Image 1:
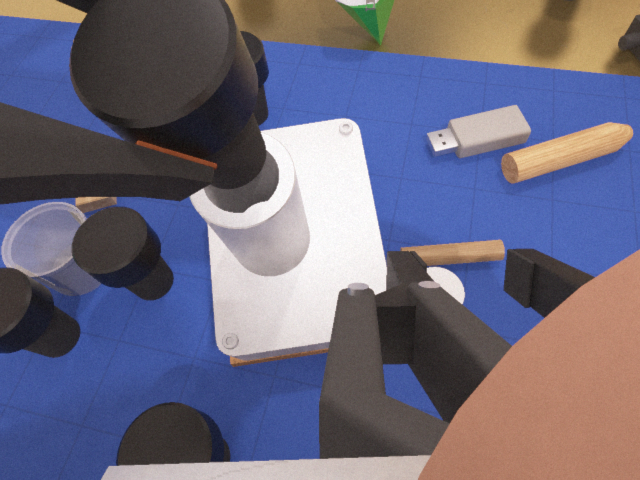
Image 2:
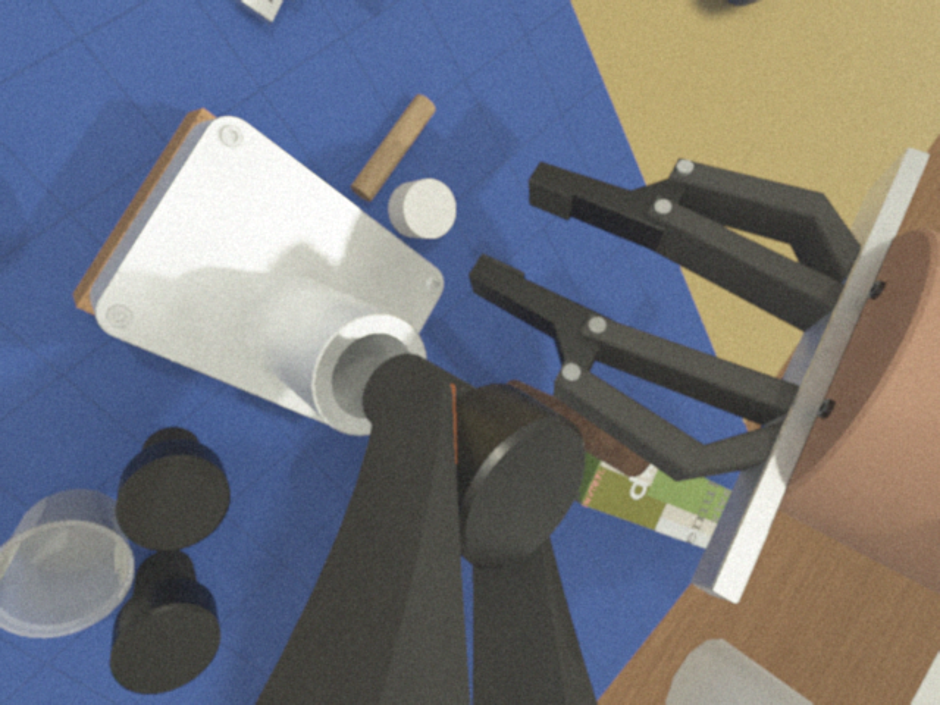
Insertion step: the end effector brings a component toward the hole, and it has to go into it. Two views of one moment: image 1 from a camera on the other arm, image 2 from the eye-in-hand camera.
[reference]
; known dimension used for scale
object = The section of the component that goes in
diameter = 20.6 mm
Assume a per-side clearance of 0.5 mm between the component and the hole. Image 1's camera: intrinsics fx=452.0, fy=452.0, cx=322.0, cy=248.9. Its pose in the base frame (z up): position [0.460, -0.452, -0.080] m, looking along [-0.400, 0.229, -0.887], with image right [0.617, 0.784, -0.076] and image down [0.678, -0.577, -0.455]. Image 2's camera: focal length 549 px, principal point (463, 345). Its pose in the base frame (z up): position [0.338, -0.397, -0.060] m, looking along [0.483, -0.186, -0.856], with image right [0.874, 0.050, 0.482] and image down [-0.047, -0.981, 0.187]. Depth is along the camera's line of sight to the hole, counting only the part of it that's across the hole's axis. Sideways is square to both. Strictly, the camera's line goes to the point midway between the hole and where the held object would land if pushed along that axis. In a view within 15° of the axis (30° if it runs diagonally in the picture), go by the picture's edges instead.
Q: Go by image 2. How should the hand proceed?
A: Swing the component's rear end 4.2 deg toward the top of the picture and 4.5 deg nearer to the camera, pivoting on its tip. Then guide it straight in.
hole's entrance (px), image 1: (241, 177)
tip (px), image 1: (230, 154)
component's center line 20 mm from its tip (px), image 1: (200, 114)
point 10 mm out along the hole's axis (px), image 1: (232, 159)
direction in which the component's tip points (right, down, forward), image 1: [0.12, 0.22, 0.97]
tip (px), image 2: (399, 391)
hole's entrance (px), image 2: (374, 376)
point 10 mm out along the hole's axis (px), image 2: (395, 389)
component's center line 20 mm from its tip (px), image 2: (452, 434)
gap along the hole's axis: 12.0 mm
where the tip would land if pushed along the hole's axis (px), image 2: (373, 375)
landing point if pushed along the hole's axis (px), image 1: (241, 176)
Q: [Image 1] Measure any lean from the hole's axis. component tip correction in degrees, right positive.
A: -5.6
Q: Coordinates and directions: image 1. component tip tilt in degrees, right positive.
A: 5.6
